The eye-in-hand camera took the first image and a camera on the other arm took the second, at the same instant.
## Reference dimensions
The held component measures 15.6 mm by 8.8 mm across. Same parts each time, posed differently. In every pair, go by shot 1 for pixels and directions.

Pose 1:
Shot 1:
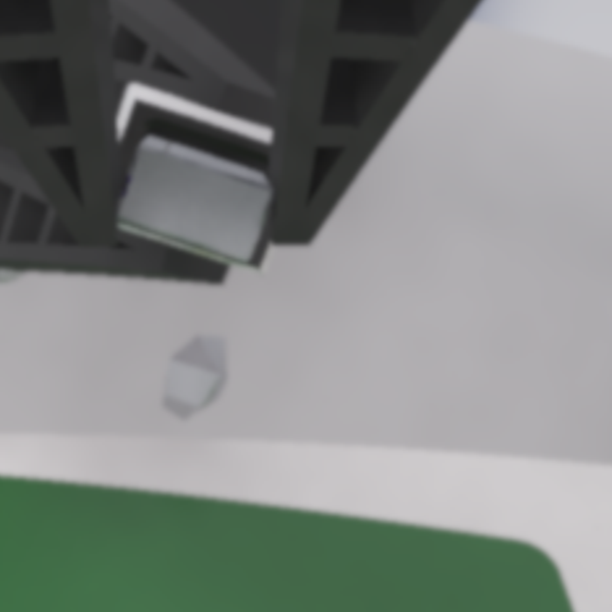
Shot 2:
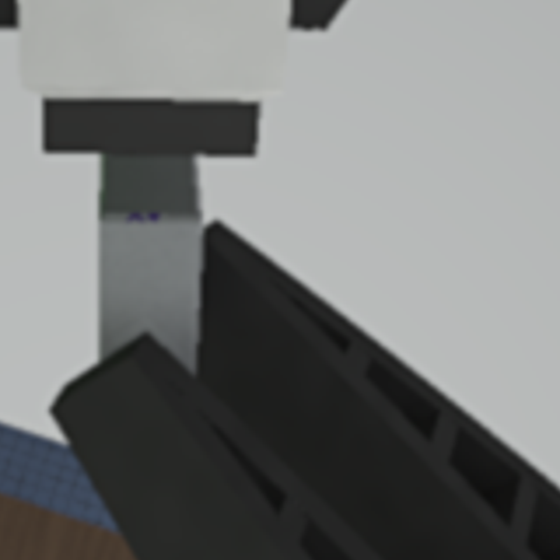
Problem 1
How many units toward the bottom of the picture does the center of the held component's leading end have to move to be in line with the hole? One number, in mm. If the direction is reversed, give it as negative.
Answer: 0.5
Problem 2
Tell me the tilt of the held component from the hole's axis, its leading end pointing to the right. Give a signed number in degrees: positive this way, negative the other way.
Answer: 0
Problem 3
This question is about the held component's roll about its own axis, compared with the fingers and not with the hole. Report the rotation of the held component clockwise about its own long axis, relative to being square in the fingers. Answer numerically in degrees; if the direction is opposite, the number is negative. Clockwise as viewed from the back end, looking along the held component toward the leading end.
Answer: 19
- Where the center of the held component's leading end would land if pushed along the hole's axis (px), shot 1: (194, 181)

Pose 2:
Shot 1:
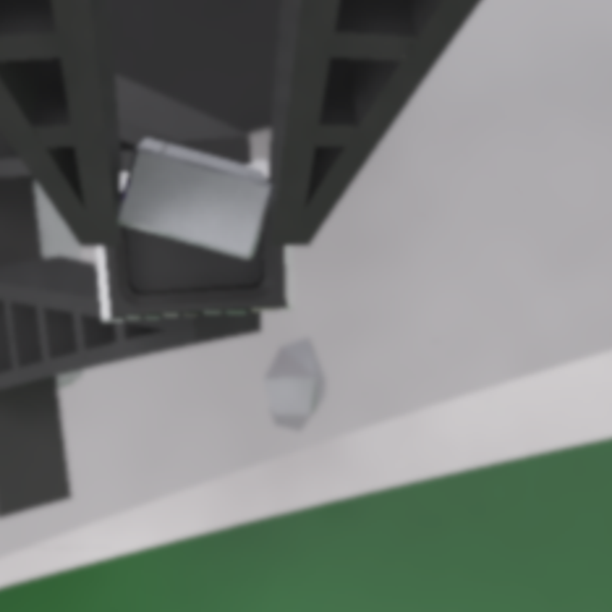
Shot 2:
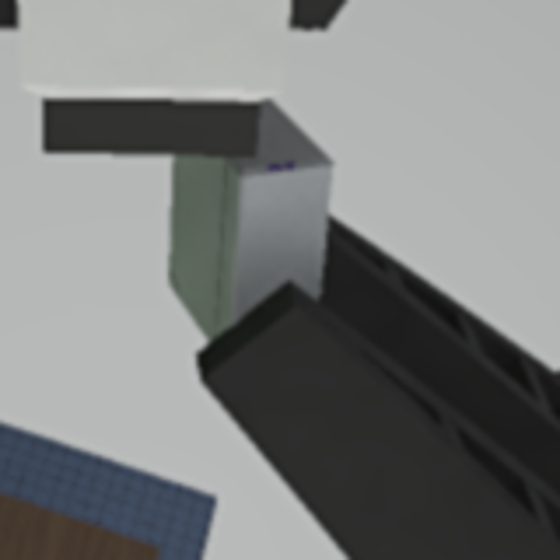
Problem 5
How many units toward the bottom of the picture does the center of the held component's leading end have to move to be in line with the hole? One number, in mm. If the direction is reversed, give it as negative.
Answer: 9.1
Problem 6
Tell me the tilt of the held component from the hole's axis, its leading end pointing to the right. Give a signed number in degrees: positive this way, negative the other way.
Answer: 0
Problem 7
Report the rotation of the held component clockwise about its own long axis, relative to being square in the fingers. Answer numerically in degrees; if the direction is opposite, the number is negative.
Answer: 16
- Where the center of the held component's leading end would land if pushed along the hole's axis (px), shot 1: (194, 184)

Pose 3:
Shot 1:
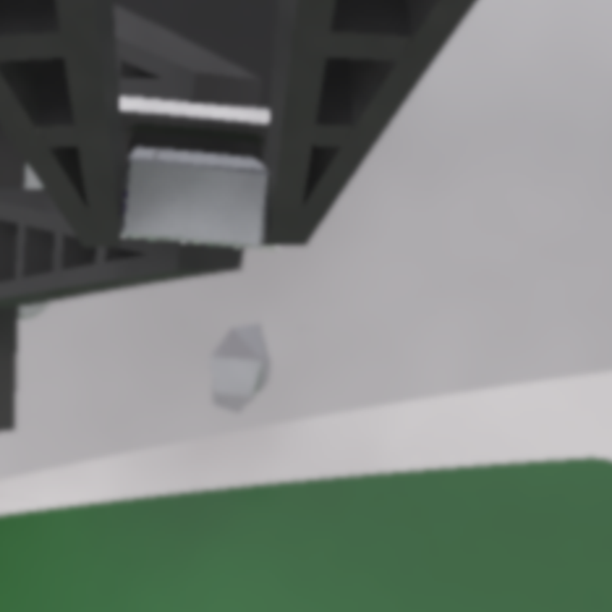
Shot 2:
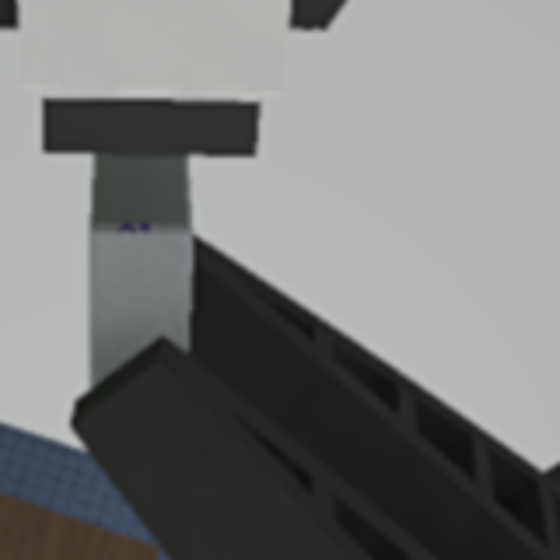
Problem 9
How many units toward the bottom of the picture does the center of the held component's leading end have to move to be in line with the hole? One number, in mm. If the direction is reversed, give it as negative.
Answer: -0.4
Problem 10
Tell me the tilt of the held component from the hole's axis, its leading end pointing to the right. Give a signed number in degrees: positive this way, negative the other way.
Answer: 0
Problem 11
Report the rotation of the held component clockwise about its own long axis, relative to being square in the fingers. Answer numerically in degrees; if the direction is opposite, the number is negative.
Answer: 6
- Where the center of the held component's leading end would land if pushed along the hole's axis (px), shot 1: (191, 180)
